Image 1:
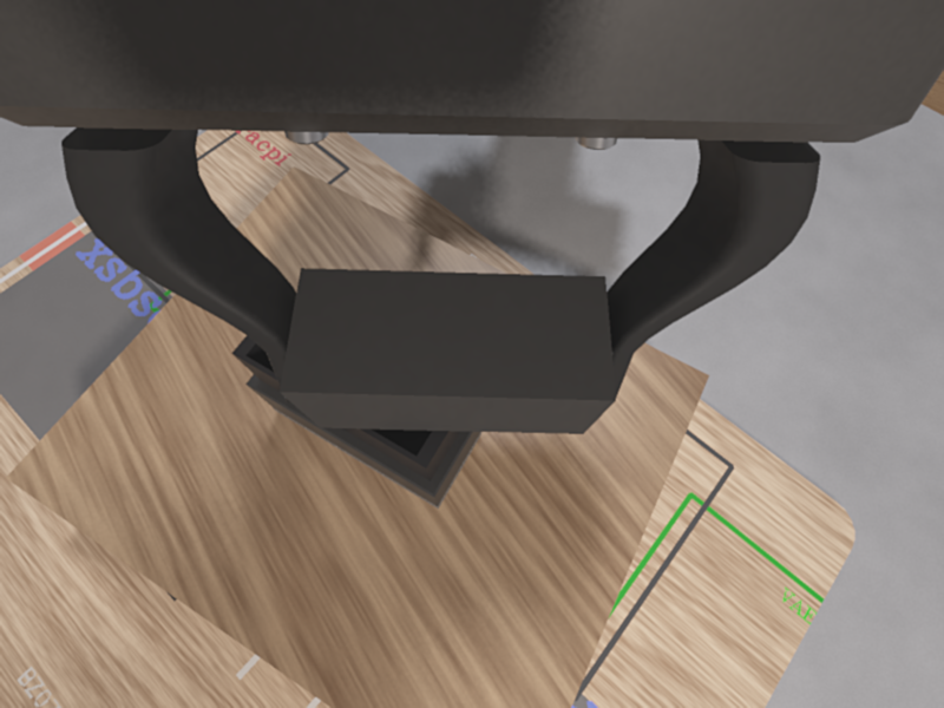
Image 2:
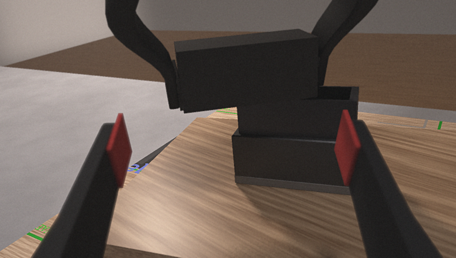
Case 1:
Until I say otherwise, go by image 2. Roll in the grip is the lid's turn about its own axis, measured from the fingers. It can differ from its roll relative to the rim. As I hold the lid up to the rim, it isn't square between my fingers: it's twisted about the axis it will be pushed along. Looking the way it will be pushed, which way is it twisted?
Clockwise

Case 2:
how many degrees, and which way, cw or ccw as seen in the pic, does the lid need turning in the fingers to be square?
2° ccw

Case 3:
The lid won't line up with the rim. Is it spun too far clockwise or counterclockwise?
It's spun 29° too far counterclockwise.

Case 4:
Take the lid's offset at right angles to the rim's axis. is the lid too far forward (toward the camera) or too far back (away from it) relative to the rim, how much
too far forward, 5.5 mm

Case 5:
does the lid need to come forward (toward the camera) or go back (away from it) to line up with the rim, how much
back, 5.5 mm

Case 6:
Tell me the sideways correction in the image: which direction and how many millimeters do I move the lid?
Right, 25.0 mm

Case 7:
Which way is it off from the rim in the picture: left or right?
Left
